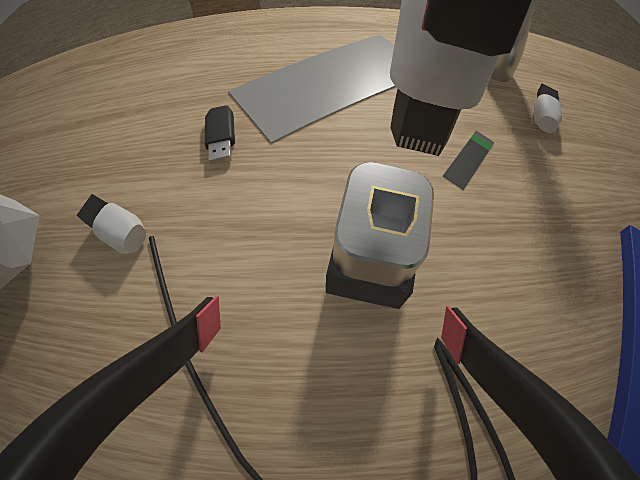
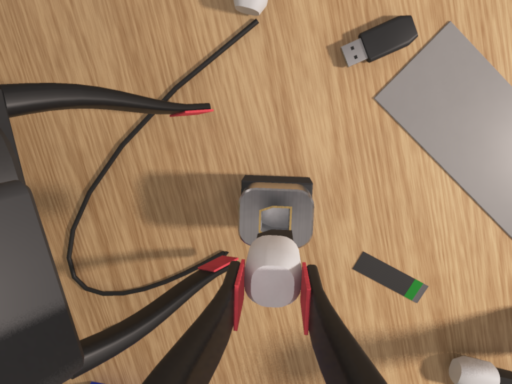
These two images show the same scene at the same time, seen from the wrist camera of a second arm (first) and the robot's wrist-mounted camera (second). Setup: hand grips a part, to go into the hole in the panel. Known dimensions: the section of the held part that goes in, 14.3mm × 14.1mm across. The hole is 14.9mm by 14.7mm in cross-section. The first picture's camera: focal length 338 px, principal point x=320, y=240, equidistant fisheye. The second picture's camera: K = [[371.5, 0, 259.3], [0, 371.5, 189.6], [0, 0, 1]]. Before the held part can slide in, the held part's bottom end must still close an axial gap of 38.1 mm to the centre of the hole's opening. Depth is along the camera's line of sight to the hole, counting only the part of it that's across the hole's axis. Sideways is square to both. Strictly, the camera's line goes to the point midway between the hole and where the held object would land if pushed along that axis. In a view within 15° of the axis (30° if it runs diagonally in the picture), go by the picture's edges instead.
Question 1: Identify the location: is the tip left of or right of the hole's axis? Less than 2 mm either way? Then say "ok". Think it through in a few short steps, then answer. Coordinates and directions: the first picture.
Tip at x=419, y=130, hole at x=392, y=210
Gap along the axis ≈ 38.1 mm
Pushed straight in, it lands at x=392, y=210
Its miss has a component of 0.3 px left
Scale that way ≈ 2.99 px/mm
Offset = 0.3 / 2.99 = 0.1 mm
Answer: ok
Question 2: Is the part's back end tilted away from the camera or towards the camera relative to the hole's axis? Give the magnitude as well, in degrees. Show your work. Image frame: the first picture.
If it were straight, the part would be seen about 47° from end-on
It's seen about 47° from end-on
Its back end leans 47 - 47 = 0°
Answer: 0°
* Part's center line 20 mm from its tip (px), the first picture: x=440, y=64
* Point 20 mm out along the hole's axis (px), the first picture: x=405, y=175
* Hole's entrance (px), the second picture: x=275, y=222
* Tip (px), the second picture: x=274, y=245
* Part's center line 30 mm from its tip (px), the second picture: x=272, y=275
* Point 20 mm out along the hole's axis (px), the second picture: x=274, y=233
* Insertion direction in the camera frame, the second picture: [0.05, -0.18, 0.98]
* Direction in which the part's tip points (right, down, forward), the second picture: [0.05, -0.18, 0.98]
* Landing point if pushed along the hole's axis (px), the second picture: x=275, y=221
